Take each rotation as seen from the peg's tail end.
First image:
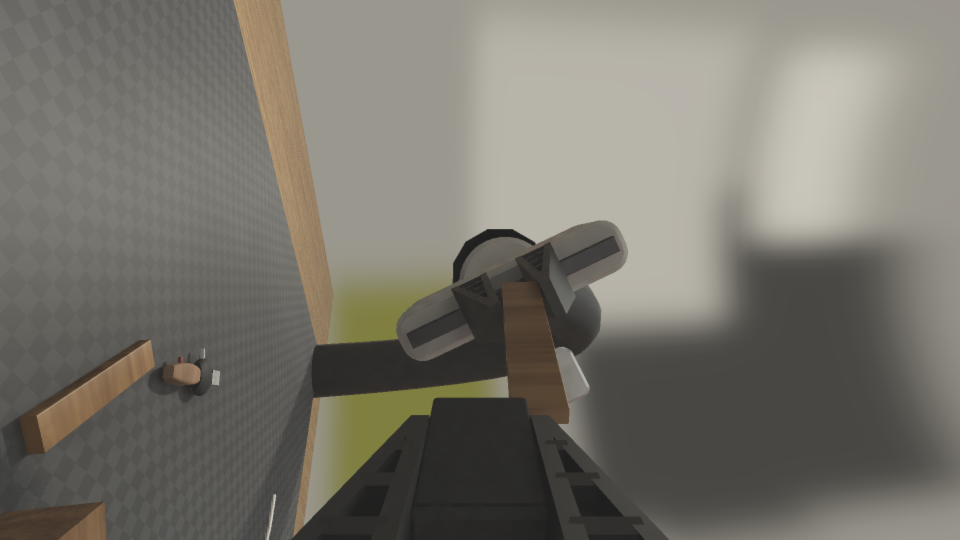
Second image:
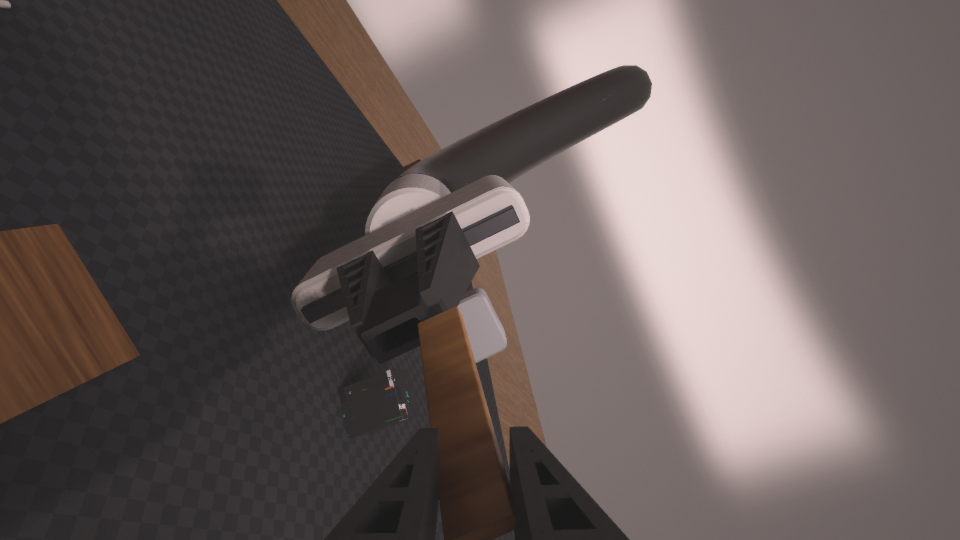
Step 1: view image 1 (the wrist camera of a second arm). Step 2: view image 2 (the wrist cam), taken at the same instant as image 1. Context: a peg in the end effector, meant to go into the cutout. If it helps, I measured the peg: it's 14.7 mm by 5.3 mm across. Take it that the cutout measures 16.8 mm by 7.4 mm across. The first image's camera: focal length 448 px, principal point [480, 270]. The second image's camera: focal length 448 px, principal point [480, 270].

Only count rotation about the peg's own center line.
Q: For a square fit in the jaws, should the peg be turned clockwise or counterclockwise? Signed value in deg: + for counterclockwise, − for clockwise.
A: -22
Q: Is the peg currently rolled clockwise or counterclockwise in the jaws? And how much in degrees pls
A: Counterclockwise, 22°
